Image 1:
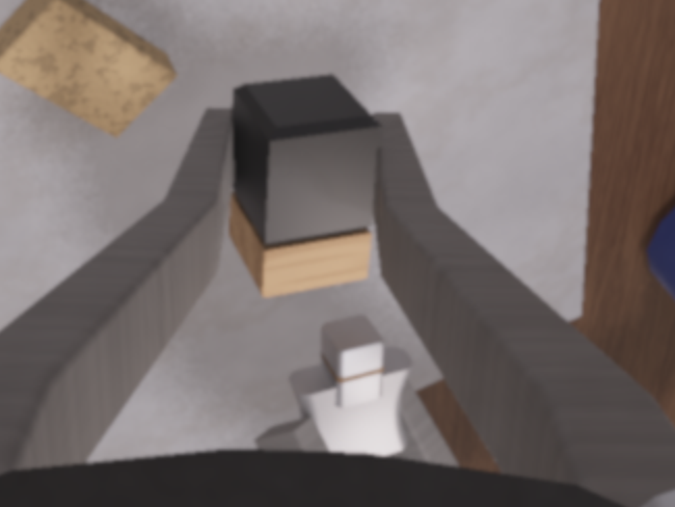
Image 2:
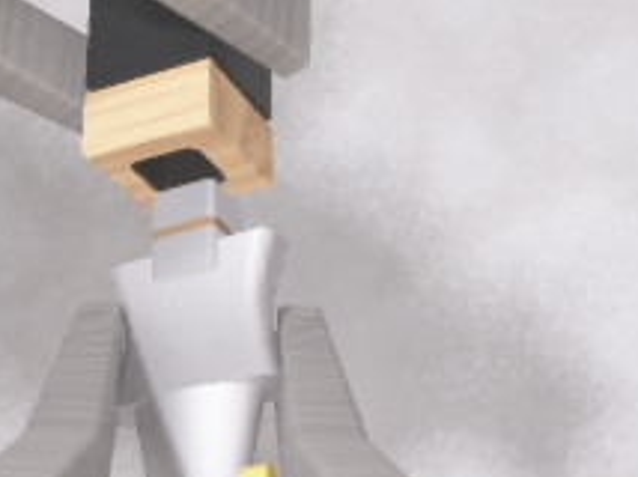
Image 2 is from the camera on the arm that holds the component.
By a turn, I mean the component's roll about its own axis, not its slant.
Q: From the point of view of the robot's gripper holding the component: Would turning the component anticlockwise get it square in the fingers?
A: No
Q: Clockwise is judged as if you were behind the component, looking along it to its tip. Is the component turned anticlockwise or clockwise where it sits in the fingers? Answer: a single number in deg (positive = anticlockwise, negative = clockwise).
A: 28
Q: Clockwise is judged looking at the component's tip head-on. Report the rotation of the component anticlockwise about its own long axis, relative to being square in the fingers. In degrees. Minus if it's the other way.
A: -28
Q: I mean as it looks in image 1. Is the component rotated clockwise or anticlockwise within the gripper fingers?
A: Clockwise
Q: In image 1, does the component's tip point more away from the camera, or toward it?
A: Toward
